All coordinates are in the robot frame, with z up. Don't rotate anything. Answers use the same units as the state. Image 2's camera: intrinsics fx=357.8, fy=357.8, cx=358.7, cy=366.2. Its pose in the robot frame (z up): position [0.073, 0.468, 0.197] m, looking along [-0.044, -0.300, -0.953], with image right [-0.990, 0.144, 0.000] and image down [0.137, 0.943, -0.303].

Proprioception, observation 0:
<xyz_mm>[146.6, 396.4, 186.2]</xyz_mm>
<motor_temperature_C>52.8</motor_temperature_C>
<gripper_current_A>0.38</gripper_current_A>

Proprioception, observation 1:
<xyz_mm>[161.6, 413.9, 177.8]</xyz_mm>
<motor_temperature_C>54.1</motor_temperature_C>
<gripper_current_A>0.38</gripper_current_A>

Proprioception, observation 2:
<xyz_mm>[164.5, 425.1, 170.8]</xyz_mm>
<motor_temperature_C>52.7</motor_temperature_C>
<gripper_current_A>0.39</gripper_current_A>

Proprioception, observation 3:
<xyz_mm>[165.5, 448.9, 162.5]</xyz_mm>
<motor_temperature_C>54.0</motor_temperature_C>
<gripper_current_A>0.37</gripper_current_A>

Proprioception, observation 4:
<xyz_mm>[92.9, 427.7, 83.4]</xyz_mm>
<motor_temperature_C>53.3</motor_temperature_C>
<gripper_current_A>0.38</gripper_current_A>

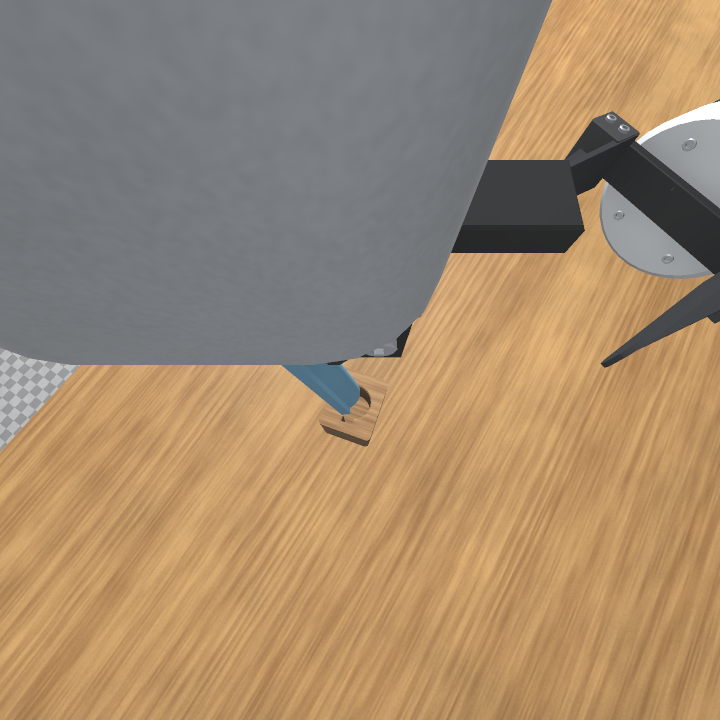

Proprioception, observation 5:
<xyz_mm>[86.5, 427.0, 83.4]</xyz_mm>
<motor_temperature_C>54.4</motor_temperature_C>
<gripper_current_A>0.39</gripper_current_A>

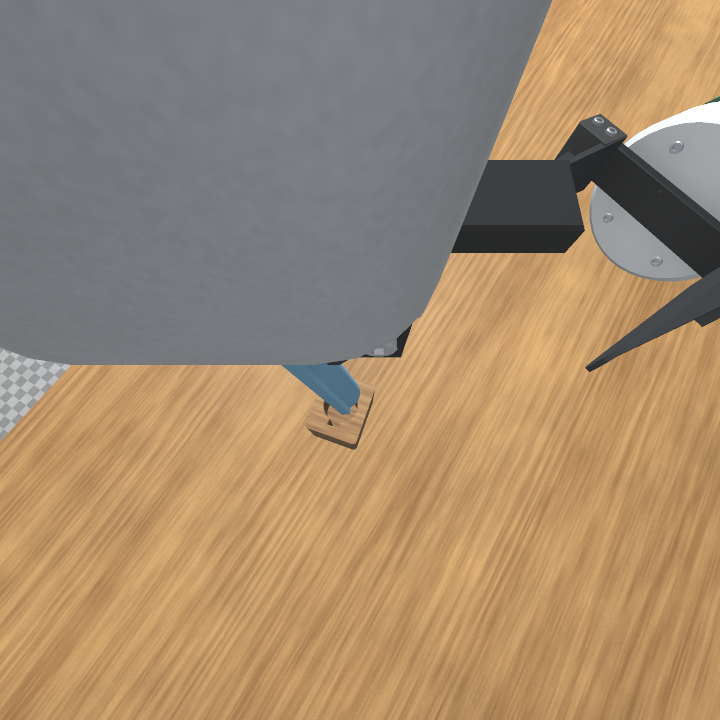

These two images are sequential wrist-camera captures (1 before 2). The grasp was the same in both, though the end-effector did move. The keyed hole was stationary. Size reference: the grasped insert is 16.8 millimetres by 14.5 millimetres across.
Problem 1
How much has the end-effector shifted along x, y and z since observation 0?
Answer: [-60.1, 30.6, -102.8]
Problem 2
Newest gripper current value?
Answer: 0.39 A
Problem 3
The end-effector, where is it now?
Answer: [86.5, 427.0, 83.4]
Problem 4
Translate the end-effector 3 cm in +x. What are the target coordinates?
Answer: [116.5, 427.0, 83.4]
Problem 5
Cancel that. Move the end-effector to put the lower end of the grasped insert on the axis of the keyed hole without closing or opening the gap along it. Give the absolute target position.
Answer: [89.1, 430.0, 83.4]
